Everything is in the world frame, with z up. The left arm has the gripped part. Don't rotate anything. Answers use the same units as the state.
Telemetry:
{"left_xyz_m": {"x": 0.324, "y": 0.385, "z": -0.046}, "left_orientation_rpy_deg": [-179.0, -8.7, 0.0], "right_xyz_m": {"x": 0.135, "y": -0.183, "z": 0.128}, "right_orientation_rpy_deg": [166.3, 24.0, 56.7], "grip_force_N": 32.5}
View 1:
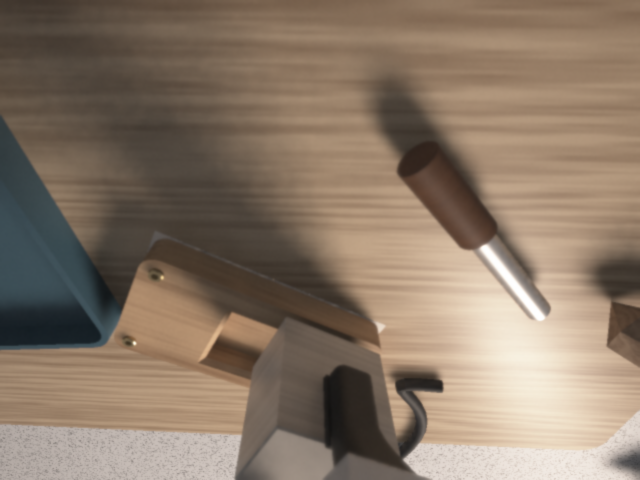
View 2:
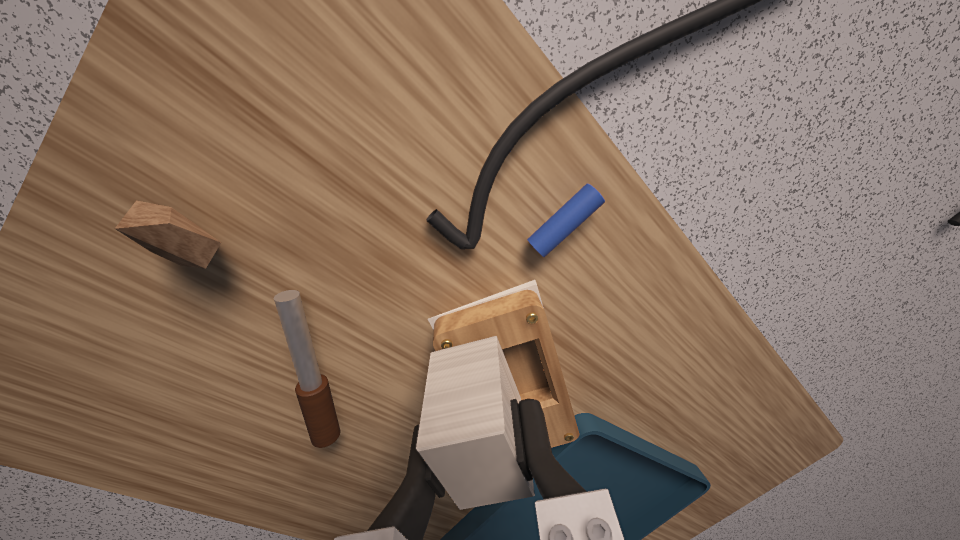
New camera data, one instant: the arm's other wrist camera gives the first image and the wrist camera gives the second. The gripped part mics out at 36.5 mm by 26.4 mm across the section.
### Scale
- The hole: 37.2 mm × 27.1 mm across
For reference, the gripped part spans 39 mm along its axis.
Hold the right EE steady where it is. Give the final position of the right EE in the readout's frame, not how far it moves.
{"x": 0.135, "y": -0.183, "z": 0.128}
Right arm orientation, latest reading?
[166.3, 24.0, 56.7]
